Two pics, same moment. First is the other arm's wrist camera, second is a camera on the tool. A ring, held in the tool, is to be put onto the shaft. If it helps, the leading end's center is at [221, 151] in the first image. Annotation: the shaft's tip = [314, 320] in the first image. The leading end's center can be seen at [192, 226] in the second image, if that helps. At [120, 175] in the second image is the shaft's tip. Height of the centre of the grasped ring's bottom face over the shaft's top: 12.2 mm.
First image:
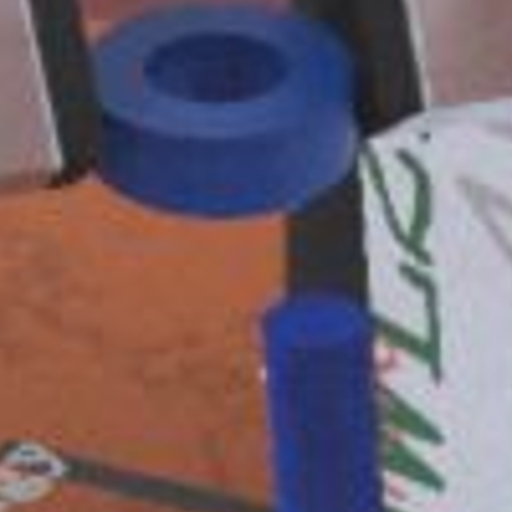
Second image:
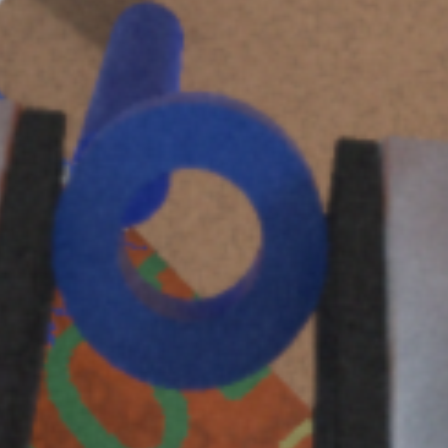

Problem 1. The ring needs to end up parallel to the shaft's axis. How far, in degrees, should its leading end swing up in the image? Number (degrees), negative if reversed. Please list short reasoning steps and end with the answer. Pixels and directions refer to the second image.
Leading end at [192, 226]
10 mm back along its center line: [187, 263]
If it were straight, that would be at [190, 277]
The difference has a component of 14.6 px up in the image
At about 19.75 px/mm, that's 14.6 / 19.75 = 0.7 mm
Its rear end leans asin(0.7 / 10) = 4° that way, so its leading end points down in the image
Answer: 4
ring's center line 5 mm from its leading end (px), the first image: [216, 71]
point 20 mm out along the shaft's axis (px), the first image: [288, 6]
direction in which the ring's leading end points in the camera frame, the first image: [-0.06, 0.73, 0.68]
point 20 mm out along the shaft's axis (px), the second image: [102, 267]
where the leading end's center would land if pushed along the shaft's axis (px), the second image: [194, 174]
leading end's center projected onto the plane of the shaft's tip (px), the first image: [240, 338]
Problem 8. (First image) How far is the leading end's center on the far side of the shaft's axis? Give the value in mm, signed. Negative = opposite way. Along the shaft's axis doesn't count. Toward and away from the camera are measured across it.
-1.5
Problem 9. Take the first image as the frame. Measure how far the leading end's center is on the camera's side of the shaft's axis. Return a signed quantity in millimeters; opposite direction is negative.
1.5
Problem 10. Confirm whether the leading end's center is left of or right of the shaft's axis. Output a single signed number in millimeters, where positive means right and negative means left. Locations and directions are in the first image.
-4.5
